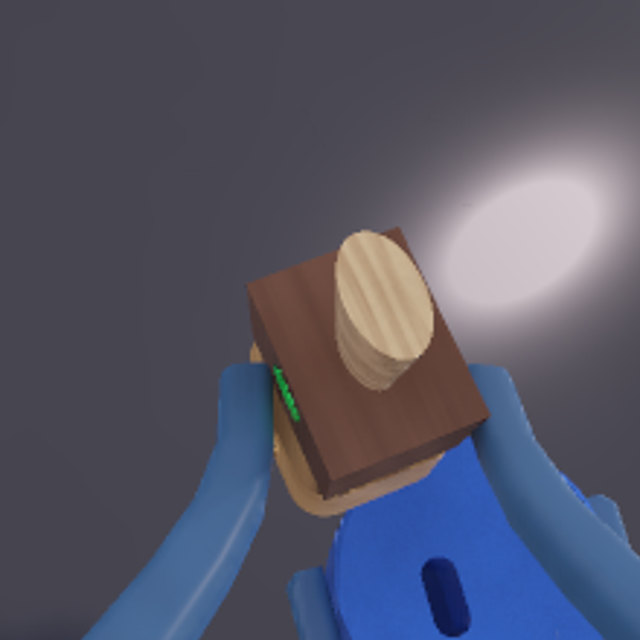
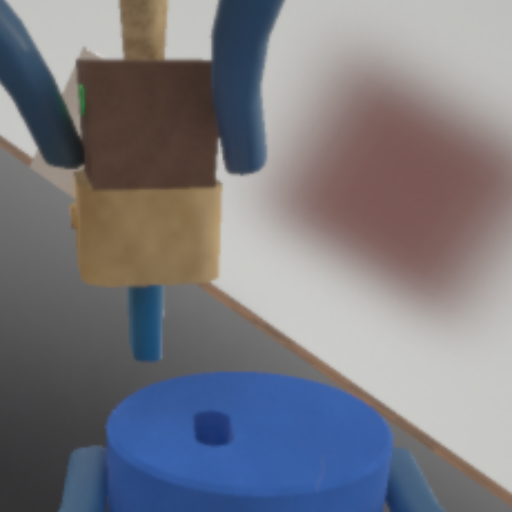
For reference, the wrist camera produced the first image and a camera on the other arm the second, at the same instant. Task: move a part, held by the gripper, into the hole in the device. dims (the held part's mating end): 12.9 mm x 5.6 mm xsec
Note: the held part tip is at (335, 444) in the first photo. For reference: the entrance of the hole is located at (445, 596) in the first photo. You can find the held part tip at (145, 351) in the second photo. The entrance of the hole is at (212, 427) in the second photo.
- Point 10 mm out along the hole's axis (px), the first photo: (457, 590)
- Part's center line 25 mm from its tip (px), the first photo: (348, 404)
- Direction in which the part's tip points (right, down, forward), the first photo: [-0.01, 0.29, 0.96]
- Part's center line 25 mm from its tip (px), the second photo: (144, 219)
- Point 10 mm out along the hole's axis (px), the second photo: (214, 370)
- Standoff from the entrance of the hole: 2.8 mm
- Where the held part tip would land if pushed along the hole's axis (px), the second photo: (145, 364)
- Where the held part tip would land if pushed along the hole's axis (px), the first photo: (334, 447)

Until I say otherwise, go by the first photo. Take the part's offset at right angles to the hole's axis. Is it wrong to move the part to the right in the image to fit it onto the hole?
No

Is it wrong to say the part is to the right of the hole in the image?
Yes

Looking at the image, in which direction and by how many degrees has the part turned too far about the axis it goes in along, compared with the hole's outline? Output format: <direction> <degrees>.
counterclockwise 8

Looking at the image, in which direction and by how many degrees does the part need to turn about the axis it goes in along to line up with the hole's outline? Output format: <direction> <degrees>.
clockwise 8

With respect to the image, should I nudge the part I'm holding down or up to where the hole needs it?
down

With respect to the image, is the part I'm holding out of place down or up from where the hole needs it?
up

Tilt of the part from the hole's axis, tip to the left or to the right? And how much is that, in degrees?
0°

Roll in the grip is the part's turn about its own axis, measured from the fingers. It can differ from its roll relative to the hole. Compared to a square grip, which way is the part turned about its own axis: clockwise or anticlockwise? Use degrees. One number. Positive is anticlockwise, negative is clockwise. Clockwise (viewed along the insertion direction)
23

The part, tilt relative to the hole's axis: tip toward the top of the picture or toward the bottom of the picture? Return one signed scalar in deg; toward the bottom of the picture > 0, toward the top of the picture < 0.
0

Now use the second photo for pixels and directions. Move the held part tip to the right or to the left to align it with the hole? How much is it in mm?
12.0 mm right
